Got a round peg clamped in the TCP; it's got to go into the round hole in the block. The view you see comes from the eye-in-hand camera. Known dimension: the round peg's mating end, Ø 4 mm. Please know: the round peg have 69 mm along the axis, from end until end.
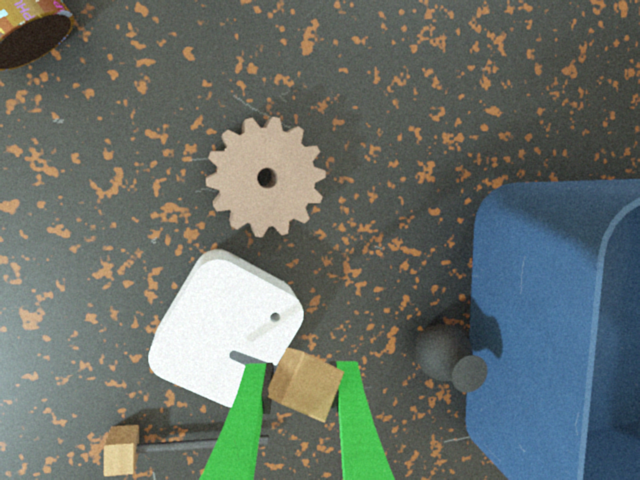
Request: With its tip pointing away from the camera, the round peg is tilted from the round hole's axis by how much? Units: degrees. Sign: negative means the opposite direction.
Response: +12
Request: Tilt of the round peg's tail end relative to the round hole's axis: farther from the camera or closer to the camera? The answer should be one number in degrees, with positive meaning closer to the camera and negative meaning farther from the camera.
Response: +12
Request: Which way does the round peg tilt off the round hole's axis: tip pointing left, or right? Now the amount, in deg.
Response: left, 18°
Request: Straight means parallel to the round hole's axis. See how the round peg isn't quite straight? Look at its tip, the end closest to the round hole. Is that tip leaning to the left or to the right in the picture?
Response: Left
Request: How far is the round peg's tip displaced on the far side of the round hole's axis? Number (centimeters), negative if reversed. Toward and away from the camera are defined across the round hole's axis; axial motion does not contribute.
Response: +0.84
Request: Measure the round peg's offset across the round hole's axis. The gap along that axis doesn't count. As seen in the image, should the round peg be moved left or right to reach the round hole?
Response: Right
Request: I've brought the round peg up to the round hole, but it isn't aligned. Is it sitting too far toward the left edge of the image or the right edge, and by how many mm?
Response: The left edge, 19.4 mm
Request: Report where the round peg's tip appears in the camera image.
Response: (233, 354)
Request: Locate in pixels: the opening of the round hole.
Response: (275, 317)
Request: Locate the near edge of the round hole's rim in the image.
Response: (273, 312)
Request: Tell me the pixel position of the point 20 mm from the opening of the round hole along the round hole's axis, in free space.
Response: (282, 335)
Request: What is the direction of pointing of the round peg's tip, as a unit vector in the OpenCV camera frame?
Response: [-0.47, 0.10, 0.88]
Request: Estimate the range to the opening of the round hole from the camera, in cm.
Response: 19.1 cm
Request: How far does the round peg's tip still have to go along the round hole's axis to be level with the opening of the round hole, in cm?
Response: 0.57 cm
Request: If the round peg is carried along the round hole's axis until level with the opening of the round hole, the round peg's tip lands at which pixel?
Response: (232, 349)
